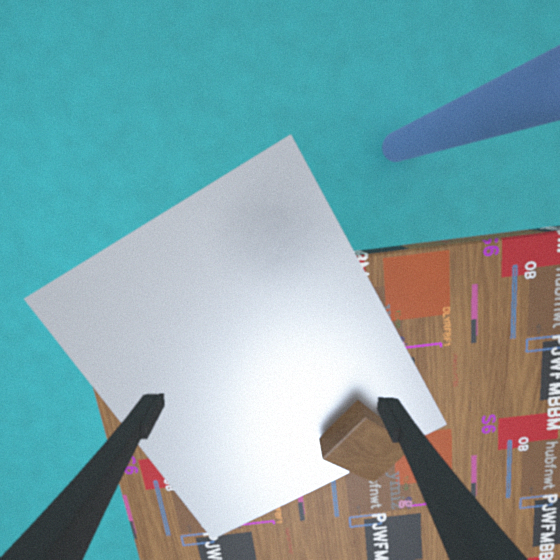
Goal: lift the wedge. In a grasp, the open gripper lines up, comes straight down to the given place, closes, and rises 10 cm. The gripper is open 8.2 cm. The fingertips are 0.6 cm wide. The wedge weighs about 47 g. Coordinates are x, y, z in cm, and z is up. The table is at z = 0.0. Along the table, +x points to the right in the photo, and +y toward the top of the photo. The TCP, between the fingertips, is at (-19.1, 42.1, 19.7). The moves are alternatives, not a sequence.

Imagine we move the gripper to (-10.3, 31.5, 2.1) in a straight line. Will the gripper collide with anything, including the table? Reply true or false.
false

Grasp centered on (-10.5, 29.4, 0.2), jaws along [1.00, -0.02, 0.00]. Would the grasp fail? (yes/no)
yes

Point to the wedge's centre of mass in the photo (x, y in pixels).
(360, 441)
